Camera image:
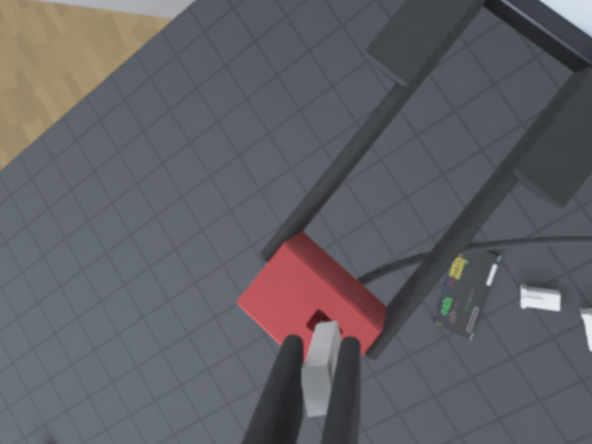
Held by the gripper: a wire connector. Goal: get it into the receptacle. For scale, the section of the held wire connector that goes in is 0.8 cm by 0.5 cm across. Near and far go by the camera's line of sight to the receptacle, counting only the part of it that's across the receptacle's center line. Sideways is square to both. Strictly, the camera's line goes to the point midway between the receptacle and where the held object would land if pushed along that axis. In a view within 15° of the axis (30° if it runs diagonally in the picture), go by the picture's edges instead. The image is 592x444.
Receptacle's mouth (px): (324, 328)
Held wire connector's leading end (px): (329, 338)
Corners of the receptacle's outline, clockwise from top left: (318, 307), (344, 331), (330, 349), (304, 325)
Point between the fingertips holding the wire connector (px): (322, 377)
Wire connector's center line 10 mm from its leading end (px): (323, 365)
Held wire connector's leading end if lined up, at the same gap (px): (318, 339)
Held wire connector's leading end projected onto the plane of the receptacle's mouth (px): (335, 327)
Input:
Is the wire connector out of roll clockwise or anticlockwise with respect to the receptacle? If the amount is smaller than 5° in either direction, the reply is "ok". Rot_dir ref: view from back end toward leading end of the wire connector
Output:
Clockwise
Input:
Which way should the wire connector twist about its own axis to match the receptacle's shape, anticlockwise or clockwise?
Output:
Anticlockwise
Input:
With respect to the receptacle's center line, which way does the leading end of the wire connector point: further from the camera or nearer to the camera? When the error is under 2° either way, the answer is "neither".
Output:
Nearer
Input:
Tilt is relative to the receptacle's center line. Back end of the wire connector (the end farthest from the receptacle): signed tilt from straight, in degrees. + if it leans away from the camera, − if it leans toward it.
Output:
8°
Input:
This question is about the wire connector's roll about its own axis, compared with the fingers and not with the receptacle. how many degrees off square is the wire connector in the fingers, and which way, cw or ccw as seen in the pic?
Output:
11° ccw
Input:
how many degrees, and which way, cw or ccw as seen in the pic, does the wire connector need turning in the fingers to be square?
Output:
11° cw
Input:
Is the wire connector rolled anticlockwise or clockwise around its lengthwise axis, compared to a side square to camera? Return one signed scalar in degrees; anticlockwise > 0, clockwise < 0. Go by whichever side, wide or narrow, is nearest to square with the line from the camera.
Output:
24
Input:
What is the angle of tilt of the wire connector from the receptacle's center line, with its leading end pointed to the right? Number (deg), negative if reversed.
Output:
-7
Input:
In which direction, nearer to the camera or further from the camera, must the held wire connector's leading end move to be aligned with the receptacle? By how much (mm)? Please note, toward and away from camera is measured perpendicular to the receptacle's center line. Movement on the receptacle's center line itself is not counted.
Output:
1.5 mm further
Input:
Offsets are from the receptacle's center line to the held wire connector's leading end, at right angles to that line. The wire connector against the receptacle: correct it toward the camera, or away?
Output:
away
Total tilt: 11°
